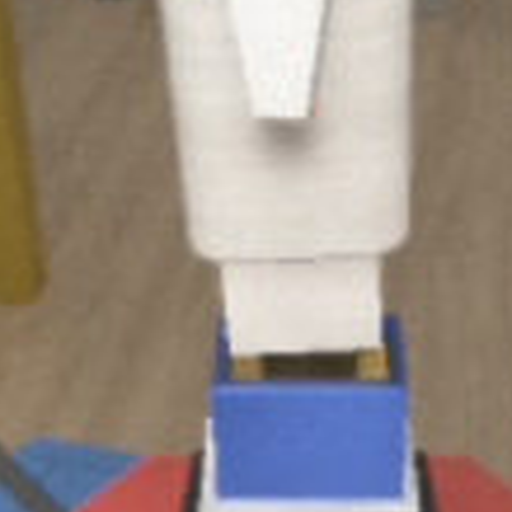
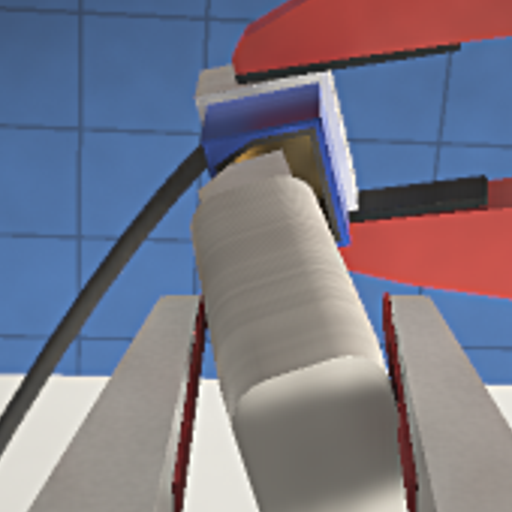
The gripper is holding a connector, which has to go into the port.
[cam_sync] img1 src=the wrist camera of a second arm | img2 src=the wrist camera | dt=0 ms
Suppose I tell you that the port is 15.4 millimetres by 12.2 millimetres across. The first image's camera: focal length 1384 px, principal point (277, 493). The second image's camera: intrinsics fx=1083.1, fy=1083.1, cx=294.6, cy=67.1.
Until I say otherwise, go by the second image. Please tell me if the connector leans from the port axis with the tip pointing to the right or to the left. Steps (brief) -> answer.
Tip at (251, 211)
30 mm back along its center line: (291, 342)
If it were straight, that would be at (240, 343)
The difference has a component of 50.6 px to the right
At about 9.42 px/mm, that's 50.6 / 9.42 = 5.4 mm
Its back end leans asin(5.4 / 30) = 10° that way, so its tip points to the left
Answer: Left

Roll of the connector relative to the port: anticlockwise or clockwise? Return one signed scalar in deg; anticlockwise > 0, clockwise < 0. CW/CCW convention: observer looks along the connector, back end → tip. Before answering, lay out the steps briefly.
Across its tip, its midline runs from (208, 224) to (294, 198)
Matched to the port, that would run from (208, 223) to (294, 198)
So it's rolled about 1° anticlockwise
Answer: +1

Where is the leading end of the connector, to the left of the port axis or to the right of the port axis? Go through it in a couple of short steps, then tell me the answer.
Tip at (251, 211), port at (276, 195)
Gap along the axis ≈ 1.9 mm
Pushed straight in, it lands at (252, 204)
Its miss has a component of 24.1 px to the left
Scale that way ≈ 7.5 px/mm
Offset = 24.1 / 7.5 = 3.2 mm
Answer: Left
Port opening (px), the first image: (309, 349)
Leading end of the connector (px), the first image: (303, 317)
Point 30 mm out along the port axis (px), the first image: (310, 56)
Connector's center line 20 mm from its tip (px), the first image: (294, 146)
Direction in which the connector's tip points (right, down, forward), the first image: [0.06, 0.72, 0.70]
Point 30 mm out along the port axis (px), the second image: (272, 322)
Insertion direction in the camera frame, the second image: [0.00, -0.34, 0.94]
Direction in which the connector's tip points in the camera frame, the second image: [-0.18, -0.34, 0.92]
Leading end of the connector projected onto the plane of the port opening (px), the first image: (303, 333)
